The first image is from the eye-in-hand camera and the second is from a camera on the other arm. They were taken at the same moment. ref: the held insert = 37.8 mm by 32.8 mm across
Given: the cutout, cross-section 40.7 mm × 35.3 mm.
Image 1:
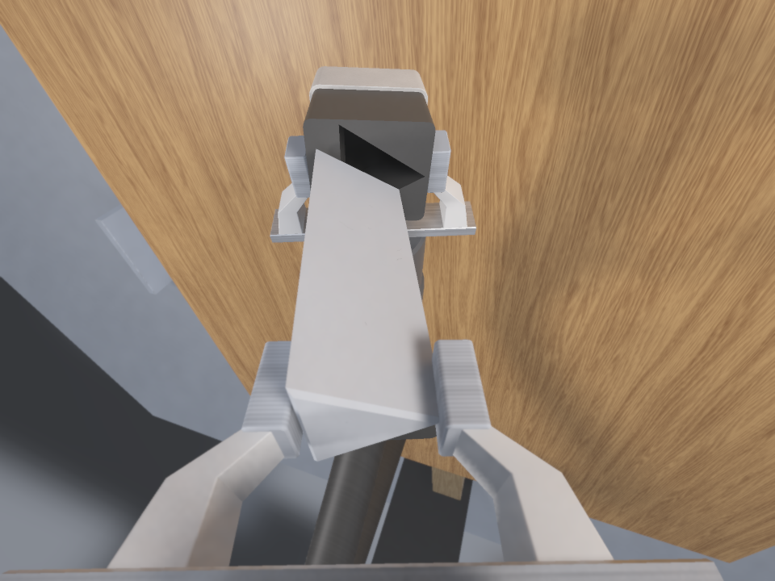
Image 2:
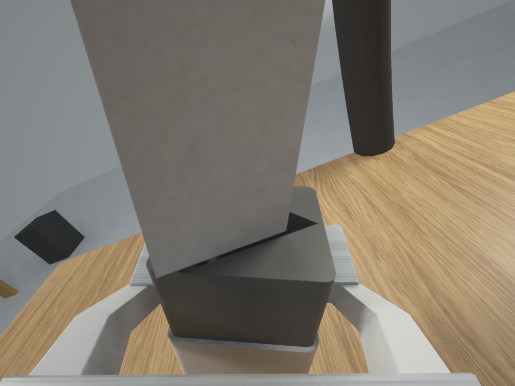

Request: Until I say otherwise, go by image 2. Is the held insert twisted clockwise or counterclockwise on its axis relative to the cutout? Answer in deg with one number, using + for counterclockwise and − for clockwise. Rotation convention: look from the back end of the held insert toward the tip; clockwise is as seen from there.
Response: 2

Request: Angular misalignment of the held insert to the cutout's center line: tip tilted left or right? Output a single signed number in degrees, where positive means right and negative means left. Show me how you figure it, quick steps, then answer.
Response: Tip at (215, 229)
50 mm back along its center line: (202, 35)
If it were straight, that would be at (192, 35)
The difference has a component of 10.2 px right
At about 5.4 px/mm, that's 10.2 / 5.4 = 1.9 mm
Its back end leans asin(1.9 / 50) = 2° that way, so its tip points left
Final answer: -2

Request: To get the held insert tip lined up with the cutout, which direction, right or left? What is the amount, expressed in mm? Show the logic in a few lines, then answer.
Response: Tip at (215, 229), cutout at (246, 219)
Gap along the axis ≈ 0.9 mm
Pushed straight in, it lands at (215, 231)
Its miss has a component of 32.1 px left
Scale that way ≈ 3.13 px/mm
Offset = 32.1 / 3.13 = 10.3 mm
Final answer: 10.3 mm right

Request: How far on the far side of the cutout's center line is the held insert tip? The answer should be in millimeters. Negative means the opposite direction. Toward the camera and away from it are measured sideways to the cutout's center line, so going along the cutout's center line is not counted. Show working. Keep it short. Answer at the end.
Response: Image 2: tip at (215, 229), cutout at (246, 219)
Image 1: tip at (348, 190), cutout at (369, 175)
Let g be the gap along the axis, d the offset away from image 2's camera, and s the offset to the right in image 2
s ≈ -10.3 mm
In image 2 it looks -2.9 mm out along the axis: 0.76 g + 0.65 d + 0.06 s = -2.9
In image 1 it looks 6.0 mm out along the axis: 0.46 g - 0.88 d - 0.15 s = 6.0
Solving: g = 0.9 mm, d = -4.6 mm
Final answer: -4.6

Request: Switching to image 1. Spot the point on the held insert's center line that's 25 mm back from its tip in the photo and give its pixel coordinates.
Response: (348, 224)

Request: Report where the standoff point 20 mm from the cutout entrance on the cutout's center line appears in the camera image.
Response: (370, 200)

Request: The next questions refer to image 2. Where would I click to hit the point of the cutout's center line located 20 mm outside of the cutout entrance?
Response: (246, 166)

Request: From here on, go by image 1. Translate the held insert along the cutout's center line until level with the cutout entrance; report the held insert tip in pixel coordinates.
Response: (348, 189)
